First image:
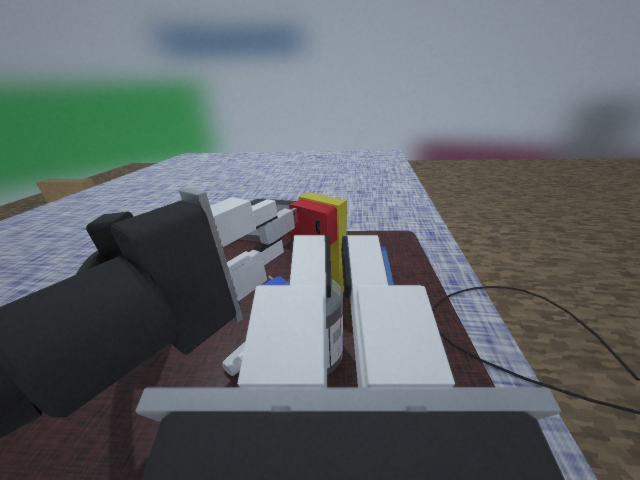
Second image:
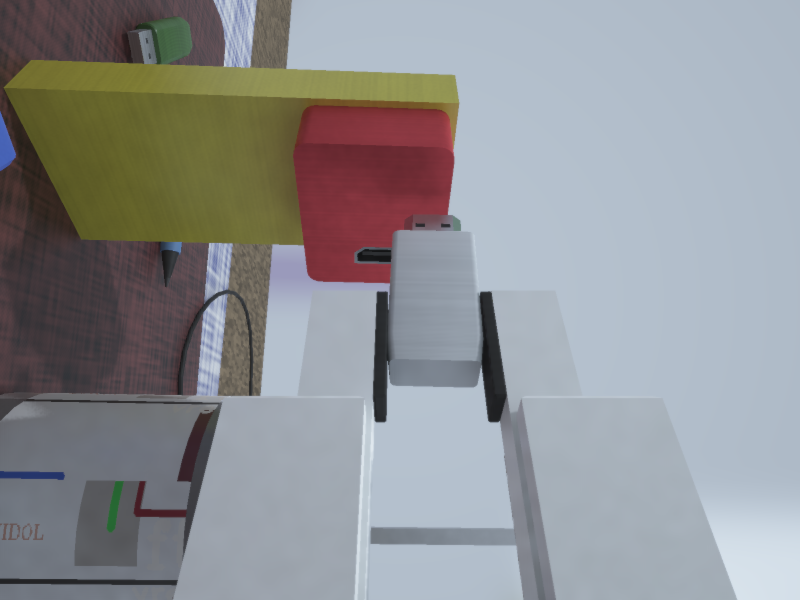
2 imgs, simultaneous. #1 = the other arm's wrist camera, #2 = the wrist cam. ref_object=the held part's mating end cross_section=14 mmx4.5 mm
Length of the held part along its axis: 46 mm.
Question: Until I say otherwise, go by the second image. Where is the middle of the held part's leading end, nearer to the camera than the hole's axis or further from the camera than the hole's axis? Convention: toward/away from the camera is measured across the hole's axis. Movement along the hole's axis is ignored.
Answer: Nearer
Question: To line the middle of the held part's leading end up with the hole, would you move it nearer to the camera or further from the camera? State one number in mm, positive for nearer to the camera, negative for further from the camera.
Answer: -19
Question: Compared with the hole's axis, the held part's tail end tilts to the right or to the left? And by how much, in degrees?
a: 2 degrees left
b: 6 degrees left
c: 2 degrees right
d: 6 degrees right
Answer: a
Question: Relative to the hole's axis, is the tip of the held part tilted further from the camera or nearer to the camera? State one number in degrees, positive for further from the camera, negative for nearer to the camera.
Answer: -1
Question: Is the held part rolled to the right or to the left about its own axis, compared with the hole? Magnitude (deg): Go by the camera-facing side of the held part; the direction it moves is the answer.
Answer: Left, 2 degrees
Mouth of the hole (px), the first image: (317,227)
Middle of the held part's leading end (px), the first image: (295,214)
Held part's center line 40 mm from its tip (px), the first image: (267,232)
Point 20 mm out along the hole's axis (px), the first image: (305,235)
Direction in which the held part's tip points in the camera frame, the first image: [0.56, -0.46, 0.69]
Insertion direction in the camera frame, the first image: [0.58, -0.43, 0.69]
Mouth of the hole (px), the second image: (382,255)
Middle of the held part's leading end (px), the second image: (432,220)
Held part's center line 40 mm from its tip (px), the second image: (434,350)
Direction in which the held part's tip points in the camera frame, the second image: [0.03, -0.75, 0.66]
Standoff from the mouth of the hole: 8 mm
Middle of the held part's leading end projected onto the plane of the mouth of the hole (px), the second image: (431,200)
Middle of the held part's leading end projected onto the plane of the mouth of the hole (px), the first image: (301,211)
